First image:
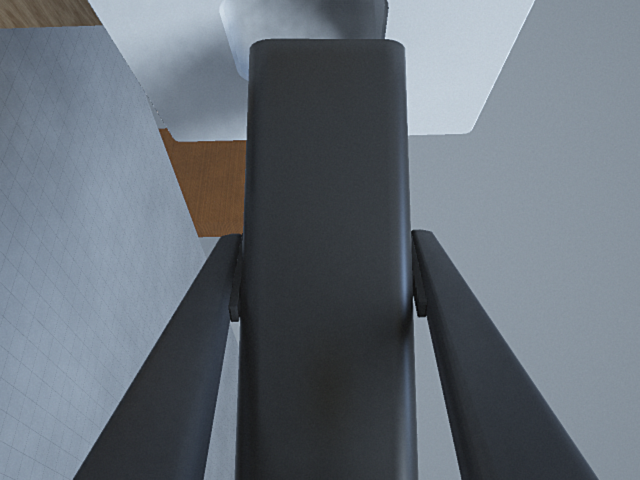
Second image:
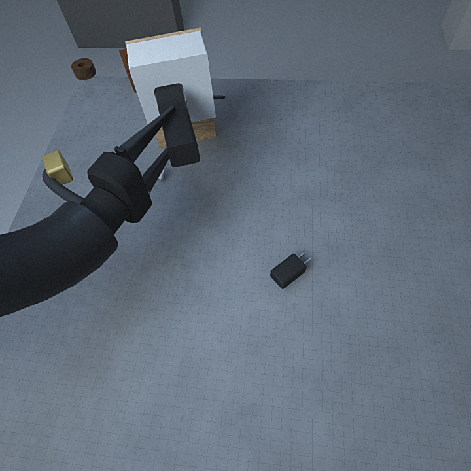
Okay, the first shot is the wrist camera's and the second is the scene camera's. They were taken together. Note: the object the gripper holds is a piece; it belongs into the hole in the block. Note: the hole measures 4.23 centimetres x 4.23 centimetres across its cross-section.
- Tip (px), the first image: (327, 79)
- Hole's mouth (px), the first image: (306, 42)
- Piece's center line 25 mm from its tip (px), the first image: (327, 164)
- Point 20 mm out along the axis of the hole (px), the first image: (307, 105)
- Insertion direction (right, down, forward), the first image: [-0.02, -0.97, 0.26]
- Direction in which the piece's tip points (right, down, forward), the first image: [0.00, -0.97, 0.22]
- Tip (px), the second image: (170, 100)
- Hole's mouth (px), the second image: (170, 97)
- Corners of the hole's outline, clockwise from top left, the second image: (153, 88), (182, 82), (187, 106), (160, 111)
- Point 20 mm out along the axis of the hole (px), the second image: (172, 106)
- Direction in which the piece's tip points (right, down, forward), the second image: [-0.25, -0.84, 0.48]
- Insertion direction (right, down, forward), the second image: [-0.21, -0.84, 0.50]
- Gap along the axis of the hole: 12.3 mm
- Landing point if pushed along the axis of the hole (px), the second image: (169, 94)
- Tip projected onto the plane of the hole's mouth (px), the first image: (326, 40)
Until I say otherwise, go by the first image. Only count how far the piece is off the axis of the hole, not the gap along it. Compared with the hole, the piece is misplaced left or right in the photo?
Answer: Right
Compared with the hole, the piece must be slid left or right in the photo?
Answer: Left
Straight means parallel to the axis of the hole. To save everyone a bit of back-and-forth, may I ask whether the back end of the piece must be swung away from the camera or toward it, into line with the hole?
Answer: Toward
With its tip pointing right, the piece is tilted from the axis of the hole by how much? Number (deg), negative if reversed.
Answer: 1
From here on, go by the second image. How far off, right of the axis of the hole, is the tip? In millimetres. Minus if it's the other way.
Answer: -0.9
